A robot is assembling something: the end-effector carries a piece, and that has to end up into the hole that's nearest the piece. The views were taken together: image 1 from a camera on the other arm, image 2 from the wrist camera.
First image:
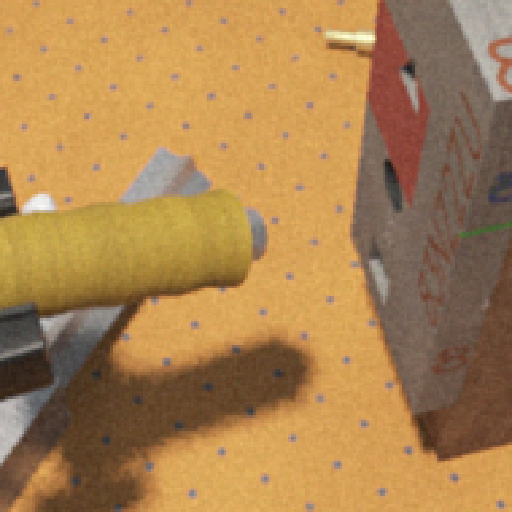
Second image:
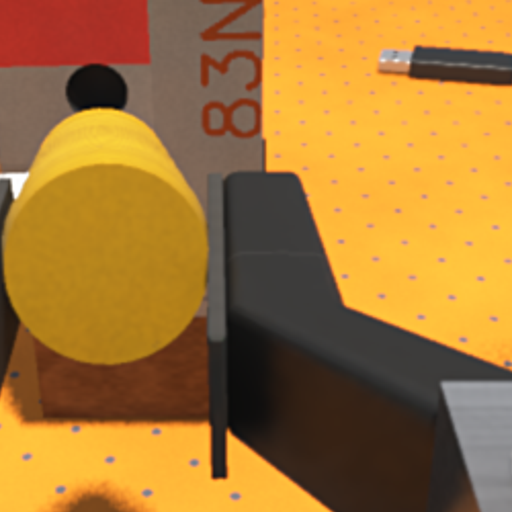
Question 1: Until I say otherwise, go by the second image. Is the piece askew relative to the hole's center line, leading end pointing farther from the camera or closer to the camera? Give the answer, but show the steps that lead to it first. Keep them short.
Leading end at (102, 171)
50 mm back along its center line: (106, 238)
If it were straight, that would be at (55, 398)
The difference has a component of 146.9 px closer to the camera
At about 8.14 px/mm, that's 146.9 / 8.14 = 18.0 mm
Its rear end leans asin(18.0 / 50) = 21° that way, so its leading end points farther from the camera
Answer: farther
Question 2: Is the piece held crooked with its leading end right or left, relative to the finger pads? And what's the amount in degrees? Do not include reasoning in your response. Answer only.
7° left
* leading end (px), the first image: (254, 233)
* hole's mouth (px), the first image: (392, 185)
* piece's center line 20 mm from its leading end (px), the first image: (159, 247)
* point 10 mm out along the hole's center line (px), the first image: (343, 196)
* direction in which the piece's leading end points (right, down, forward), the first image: [0.86, -0.13, 0.49]
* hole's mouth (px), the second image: (96, 93)
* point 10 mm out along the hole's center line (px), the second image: (90, 117)
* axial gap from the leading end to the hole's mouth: 28.7 mm
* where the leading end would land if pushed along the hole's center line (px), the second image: (118, 93)
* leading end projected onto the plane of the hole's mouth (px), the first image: (398, 201)
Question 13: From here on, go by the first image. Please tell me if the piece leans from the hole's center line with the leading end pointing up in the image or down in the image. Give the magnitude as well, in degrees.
4° down
